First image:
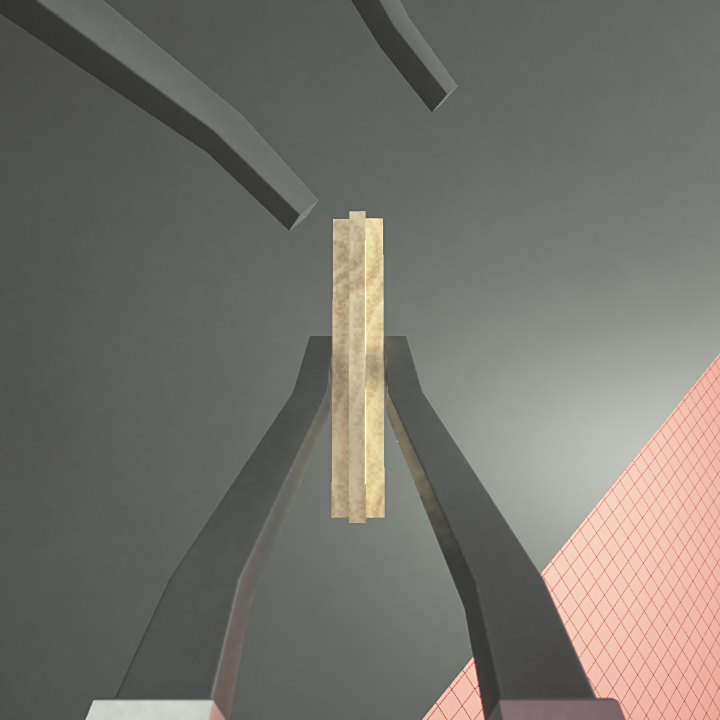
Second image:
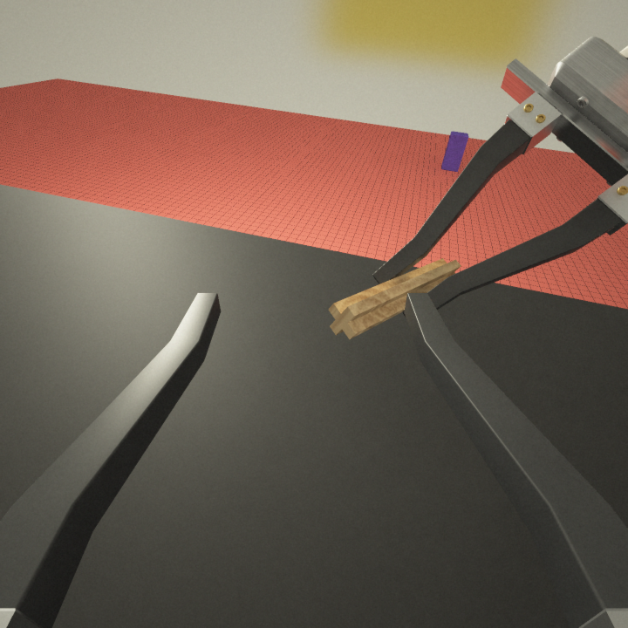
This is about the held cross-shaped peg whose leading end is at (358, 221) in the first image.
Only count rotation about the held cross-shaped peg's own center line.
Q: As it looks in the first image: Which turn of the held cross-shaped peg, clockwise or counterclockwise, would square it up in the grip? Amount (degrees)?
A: 1.6 deg clockwise

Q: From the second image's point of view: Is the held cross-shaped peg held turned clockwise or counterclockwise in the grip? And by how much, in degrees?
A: 1.6 deg clockwise
